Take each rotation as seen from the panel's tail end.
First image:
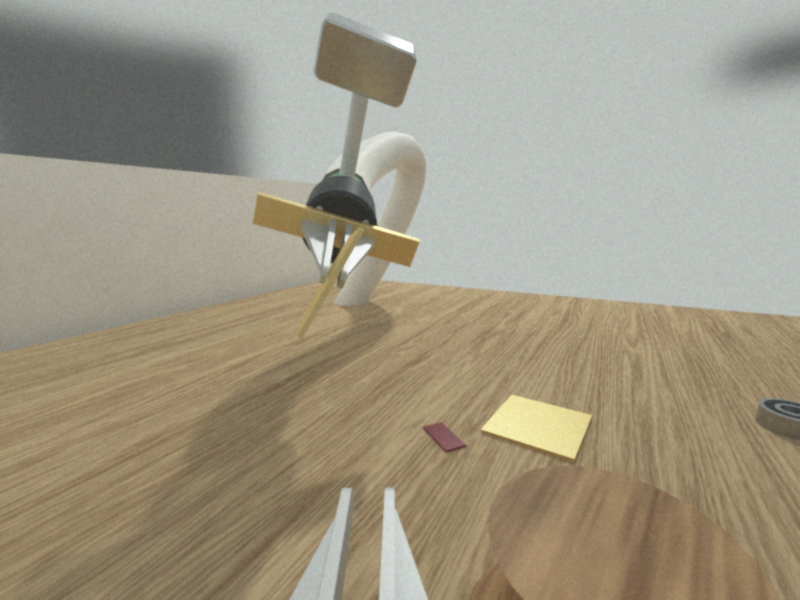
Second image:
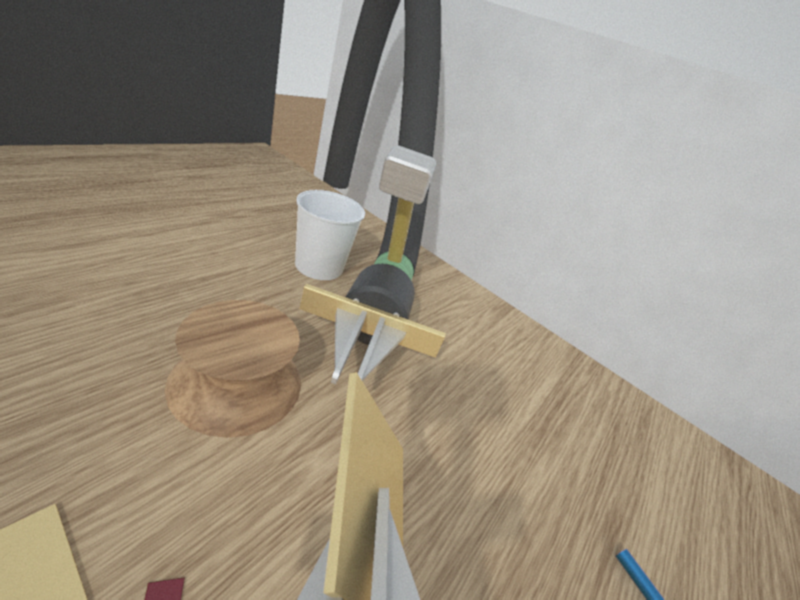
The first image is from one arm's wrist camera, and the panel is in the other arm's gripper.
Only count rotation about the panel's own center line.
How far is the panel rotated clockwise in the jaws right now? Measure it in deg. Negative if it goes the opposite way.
-16
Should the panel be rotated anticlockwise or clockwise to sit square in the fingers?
Clockwise
